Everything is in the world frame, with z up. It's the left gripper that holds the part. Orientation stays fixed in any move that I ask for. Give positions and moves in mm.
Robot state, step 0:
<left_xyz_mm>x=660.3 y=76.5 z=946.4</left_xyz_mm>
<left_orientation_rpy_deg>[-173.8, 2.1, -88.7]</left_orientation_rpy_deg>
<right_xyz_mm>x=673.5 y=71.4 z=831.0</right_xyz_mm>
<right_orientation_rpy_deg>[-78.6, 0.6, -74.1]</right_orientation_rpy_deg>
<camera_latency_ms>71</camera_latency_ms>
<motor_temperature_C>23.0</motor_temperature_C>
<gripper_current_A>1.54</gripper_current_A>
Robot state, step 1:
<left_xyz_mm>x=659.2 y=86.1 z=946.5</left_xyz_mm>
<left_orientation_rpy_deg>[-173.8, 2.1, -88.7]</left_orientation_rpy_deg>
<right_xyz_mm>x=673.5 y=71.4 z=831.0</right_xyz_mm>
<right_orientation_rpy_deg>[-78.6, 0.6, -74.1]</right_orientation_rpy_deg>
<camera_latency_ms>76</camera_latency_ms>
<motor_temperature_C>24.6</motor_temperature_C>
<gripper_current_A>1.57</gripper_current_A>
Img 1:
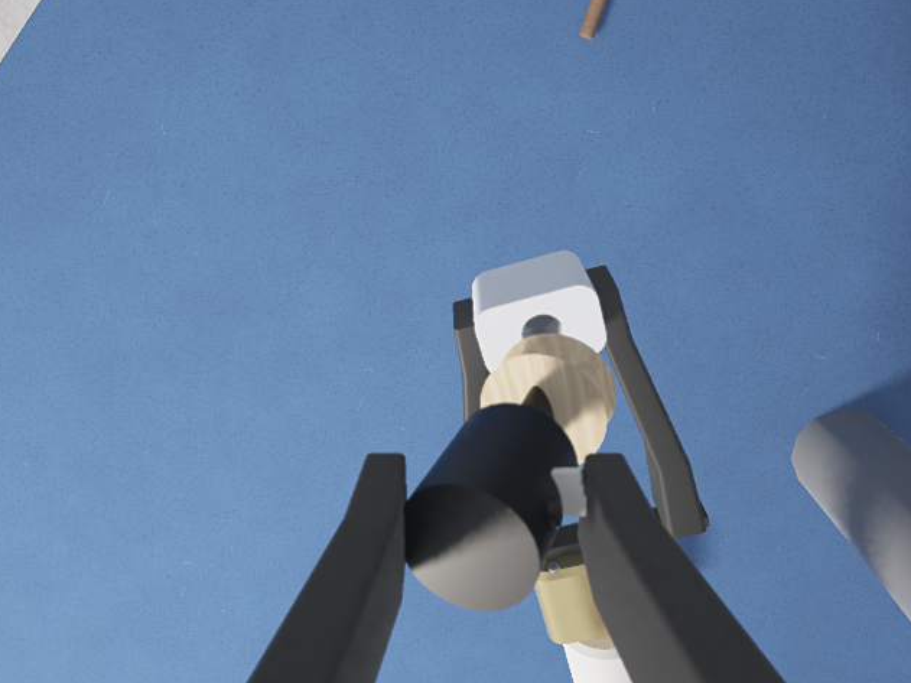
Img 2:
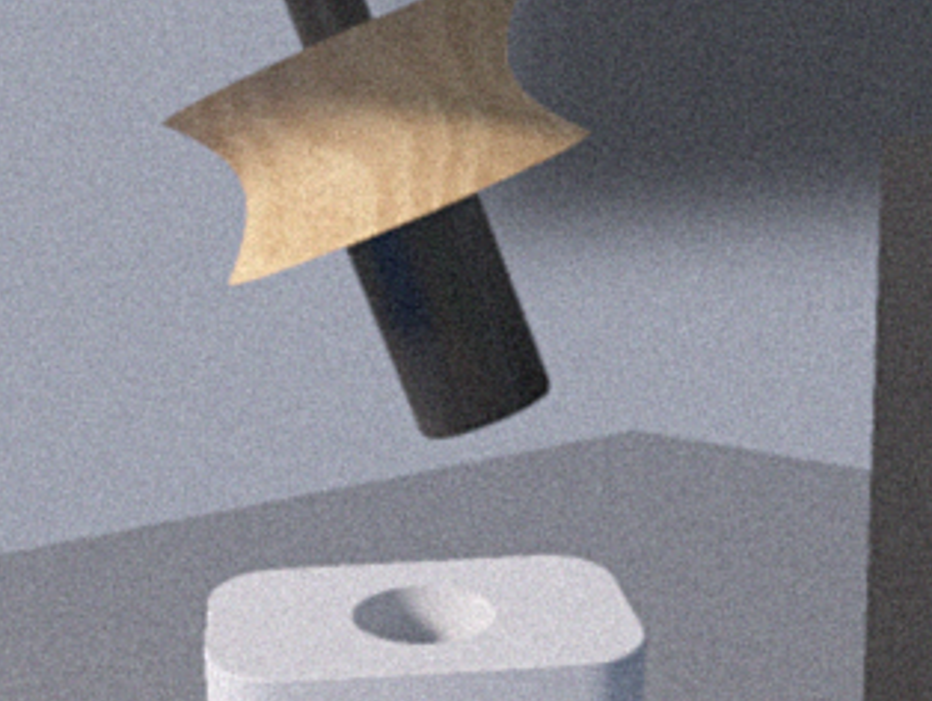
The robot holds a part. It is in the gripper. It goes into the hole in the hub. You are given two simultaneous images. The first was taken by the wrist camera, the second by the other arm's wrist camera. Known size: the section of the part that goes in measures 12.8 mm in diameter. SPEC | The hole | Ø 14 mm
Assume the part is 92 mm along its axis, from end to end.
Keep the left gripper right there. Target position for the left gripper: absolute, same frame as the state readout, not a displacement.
x=659.2 y=86.1 z=946.5
